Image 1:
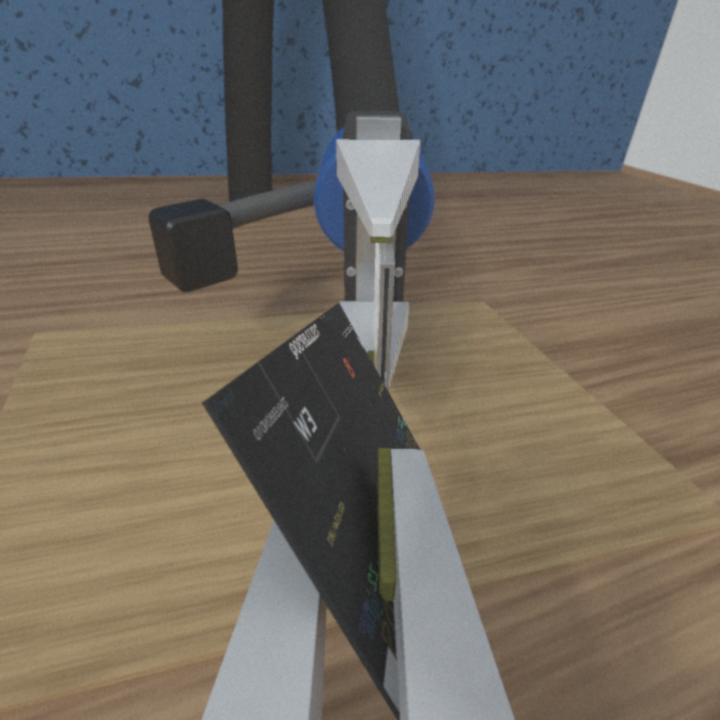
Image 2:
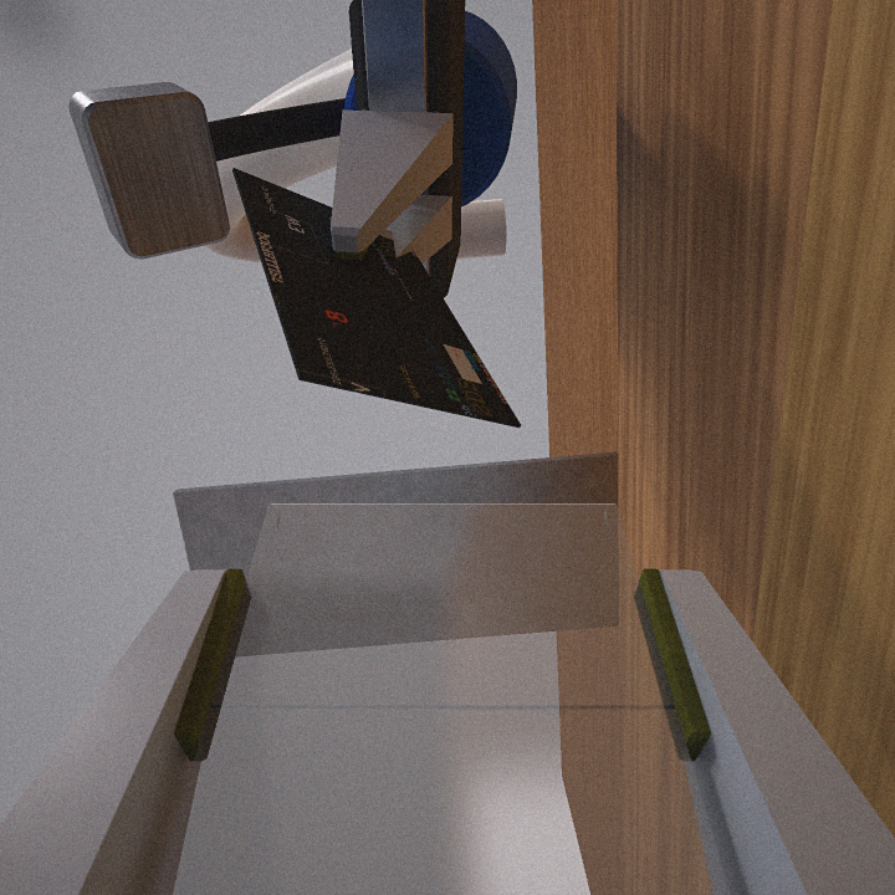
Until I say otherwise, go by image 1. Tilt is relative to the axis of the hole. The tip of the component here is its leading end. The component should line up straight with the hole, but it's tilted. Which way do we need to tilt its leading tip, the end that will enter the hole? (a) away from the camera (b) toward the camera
b

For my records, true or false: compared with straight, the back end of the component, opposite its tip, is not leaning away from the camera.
True

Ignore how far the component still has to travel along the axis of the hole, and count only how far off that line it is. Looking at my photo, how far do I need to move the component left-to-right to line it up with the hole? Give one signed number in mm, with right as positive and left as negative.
+1 mm

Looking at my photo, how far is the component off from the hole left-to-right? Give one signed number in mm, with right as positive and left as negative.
-1 mm

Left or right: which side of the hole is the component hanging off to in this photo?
left

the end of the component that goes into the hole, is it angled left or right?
right

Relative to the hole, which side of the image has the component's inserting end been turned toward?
Right

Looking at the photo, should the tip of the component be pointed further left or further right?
It should be pointed further left.

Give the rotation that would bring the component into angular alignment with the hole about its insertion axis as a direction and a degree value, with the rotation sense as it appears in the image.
clockwise 31 deg

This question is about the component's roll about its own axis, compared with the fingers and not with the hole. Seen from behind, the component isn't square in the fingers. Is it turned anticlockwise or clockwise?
anticlockwise

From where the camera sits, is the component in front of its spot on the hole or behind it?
in front
